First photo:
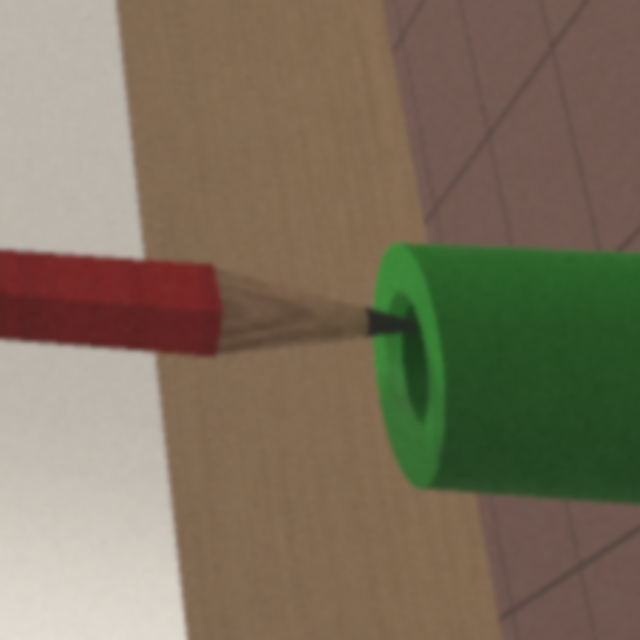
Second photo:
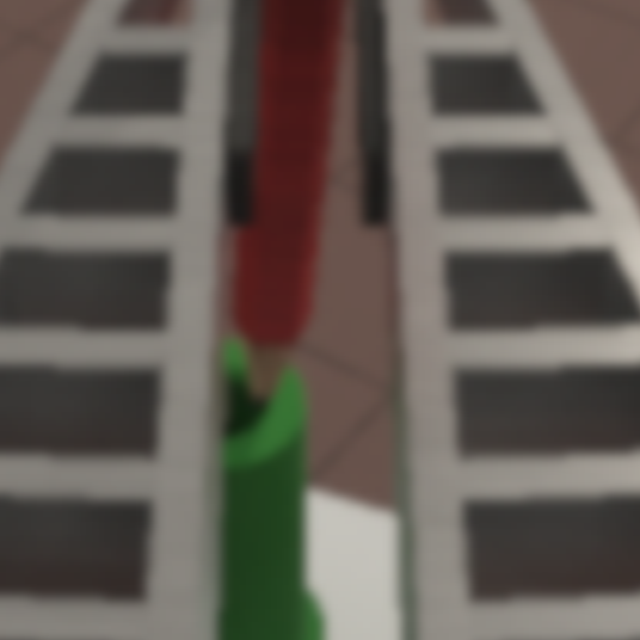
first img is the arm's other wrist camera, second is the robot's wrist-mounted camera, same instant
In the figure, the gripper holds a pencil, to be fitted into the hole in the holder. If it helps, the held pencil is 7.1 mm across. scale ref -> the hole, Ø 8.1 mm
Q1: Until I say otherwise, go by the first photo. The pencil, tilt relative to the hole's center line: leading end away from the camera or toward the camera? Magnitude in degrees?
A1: Away, 5 degrees
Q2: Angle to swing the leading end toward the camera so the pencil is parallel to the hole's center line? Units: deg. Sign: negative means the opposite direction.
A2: 5
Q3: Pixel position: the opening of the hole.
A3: (406, 363)
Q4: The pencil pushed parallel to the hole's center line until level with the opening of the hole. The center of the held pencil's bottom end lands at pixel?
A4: (418, 325)
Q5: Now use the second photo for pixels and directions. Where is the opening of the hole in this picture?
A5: (217, 401)
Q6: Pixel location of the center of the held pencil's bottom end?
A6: (262, 411)
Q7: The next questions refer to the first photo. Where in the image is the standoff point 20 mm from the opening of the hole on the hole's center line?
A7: (90, 345)
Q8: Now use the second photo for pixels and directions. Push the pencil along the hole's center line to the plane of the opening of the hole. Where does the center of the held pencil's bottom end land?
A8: (262, 412)
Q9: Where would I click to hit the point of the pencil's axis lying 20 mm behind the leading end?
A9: (275, 265)
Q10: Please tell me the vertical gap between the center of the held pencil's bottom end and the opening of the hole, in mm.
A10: 0 mm
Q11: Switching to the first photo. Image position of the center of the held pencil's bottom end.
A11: (415, 325)
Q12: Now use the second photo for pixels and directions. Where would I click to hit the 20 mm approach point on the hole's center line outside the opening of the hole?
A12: (209, 246)
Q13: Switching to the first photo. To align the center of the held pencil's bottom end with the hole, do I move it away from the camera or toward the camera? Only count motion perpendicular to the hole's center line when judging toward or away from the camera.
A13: Away
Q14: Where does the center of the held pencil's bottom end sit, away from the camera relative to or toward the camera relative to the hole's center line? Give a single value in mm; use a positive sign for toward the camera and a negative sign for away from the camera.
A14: 4
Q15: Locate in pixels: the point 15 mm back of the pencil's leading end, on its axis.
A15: (174, 307)
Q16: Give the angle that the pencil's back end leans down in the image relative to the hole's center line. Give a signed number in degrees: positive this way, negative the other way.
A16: -1
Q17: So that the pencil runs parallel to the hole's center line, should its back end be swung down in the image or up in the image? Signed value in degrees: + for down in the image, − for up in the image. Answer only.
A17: 1
